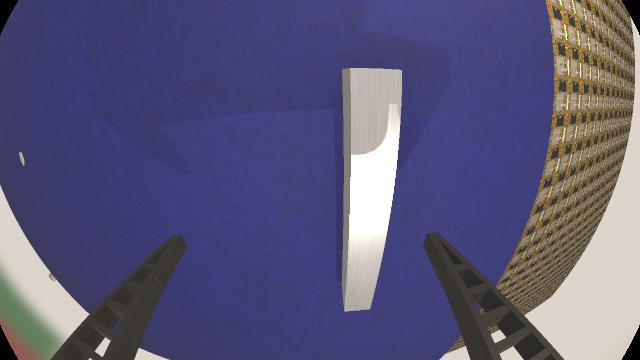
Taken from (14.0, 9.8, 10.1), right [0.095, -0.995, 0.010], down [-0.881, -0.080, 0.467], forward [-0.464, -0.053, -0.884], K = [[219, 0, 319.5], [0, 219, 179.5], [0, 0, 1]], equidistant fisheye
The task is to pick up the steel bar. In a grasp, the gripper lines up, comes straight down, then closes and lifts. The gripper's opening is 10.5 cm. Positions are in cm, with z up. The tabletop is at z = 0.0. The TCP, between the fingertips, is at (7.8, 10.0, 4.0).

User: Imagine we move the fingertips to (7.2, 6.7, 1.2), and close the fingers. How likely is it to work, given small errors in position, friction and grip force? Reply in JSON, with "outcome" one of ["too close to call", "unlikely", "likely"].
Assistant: {"outcome": "likely"}

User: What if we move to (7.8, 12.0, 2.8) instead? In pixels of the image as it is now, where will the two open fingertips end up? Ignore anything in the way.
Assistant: (162, 218) and (373, 221)

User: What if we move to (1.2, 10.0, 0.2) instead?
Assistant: (230, 269) and (371, 270)

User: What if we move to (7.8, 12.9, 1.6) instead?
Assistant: (161, 205) and (351, 205)
